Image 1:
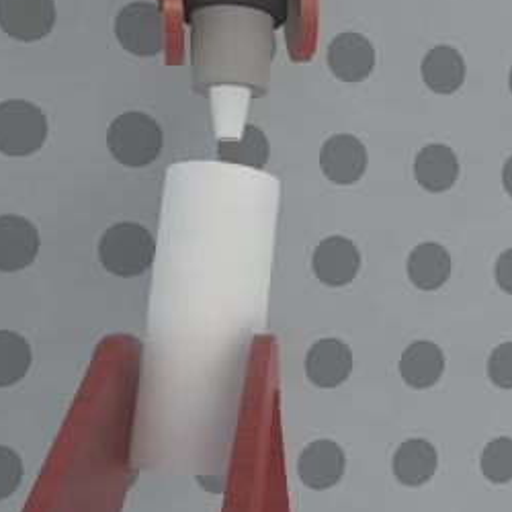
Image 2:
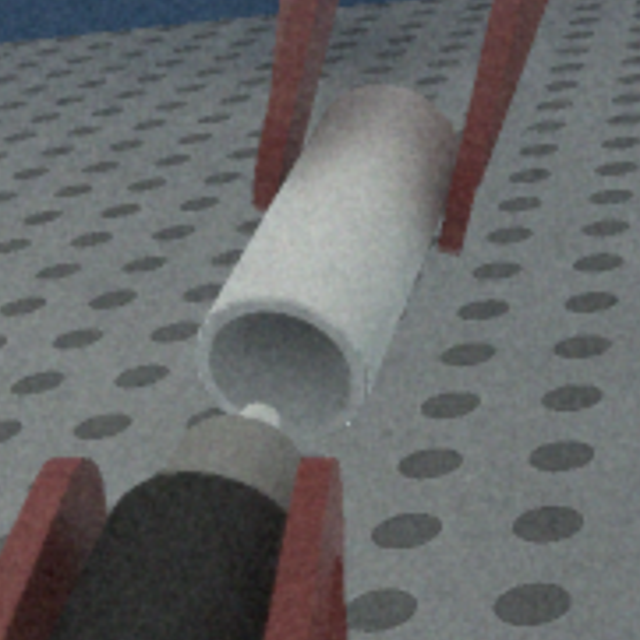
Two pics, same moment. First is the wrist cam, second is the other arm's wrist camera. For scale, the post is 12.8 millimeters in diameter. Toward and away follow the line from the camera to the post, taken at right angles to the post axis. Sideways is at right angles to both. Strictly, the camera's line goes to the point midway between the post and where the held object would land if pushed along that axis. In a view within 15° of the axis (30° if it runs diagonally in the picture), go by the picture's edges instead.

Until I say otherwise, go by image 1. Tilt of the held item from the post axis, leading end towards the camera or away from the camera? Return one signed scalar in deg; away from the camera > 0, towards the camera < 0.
+5
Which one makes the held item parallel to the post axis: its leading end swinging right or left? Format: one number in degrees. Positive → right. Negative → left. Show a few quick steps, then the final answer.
Leading end at (223, 176)
30 mm back along its center line: (200, 378)
If it were straight, that would be at (217, 379)
The difference has a component of 17.6 px left
At about 7.01 px/mm, that's 17.6 / 7.01 = 2.5 mm
Its back end leans asin(2.5 / 30) = 5° that way, so its leading end points right
Final answer: -5
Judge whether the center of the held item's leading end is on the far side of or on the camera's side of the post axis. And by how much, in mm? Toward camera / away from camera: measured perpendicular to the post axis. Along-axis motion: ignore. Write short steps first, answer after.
Image 1: leading end at (223, 176), post at (228, 139)
Image 2: leading end at (280, 372), post at (260, 420)
Let g be the gap along the axis, d the offset away from image 1's camera, and s the offset to the right in image 1
s ≈ -0.5 mm
In image 1 it looks 5.6 mm out along the axis: 0.98 g + 0.2 d = 5.6
In image 2 it looks 4.9 mm out along the axis: 0.6 g - 0.76 d - 0.24 s = 4.9
Solving: g = 6.0 mm, d = -1.5 mm
Final answer: 1.5 mm to the camera's side
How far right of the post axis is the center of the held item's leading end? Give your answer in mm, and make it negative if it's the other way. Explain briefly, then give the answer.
Leading end at (223, 176), post at (228, 139)
Gap along the axis ≈ 6.0 mm
Pushed straight on, it lands at (224, 136)
Its miss has a component of 3.7 px left
Scale that way ≈ 6.69 px/mm
Offset = 3.7 / 6.69 = 0.6 mm
Final answer: -0.6
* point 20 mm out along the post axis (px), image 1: (224, 270)
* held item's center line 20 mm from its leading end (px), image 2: (336, 256)
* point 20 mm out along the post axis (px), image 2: (303, 309)
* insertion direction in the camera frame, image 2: [-0.10, 0.47, -0.88]
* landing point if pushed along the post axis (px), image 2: (266, 407)
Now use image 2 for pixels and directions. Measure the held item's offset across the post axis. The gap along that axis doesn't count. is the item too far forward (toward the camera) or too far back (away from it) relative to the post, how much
too far forward, 1.6 mm
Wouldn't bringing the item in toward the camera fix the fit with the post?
No
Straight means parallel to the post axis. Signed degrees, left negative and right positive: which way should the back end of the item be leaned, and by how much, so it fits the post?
-3°
